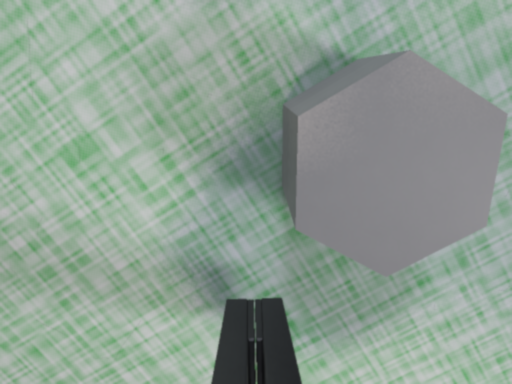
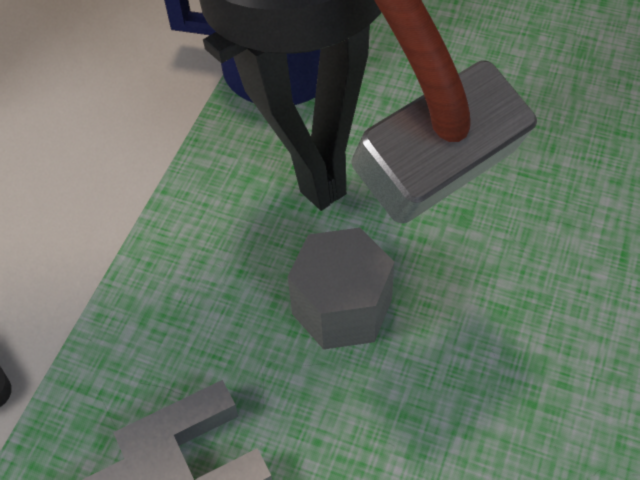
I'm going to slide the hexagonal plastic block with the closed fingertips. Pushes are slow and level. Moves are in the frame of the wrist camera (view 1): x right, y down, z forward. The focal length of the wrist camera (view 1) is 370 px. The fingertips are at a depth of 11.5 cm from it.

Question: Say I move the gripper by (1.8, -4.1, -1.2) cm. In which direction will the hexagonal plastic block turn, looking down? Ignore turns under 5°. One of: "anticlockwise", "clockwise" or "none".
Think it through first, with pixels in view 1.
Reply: The push goes from (254, 321) to (319, 190).
In view 1, it goes mostly up.
The center of mass is at (371, 157). Projected to the push's height, it's at (365, 153).
The push's line passes left of the center of mass.
Pushing up, left of the center of mass, turns it clockwise.
Answer: clockwise
